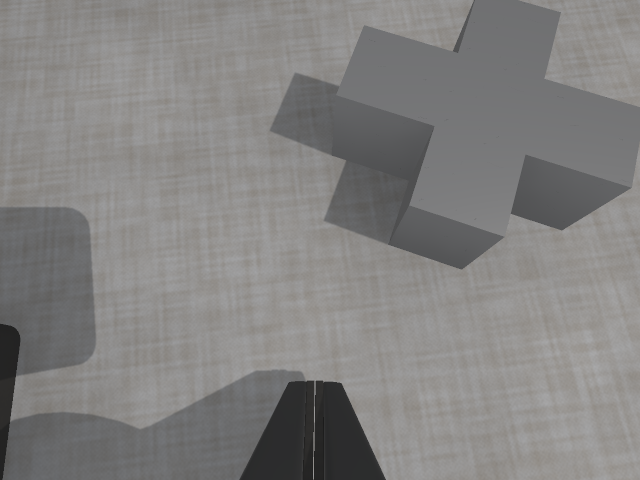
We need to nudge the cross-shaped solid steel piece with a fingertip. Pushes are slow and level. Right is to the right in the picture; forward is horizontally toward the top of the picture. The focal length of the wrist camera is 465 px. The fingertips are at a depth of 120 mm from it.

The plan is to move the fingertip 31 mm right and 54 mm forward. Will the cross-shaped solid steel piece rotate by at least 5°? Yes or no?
No

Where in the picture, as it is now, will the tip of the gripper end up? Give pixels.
(423, 196)

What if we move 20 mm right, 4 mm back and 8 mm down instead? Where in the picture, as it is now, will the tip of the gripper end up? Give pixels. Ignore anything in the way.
(388, 403)
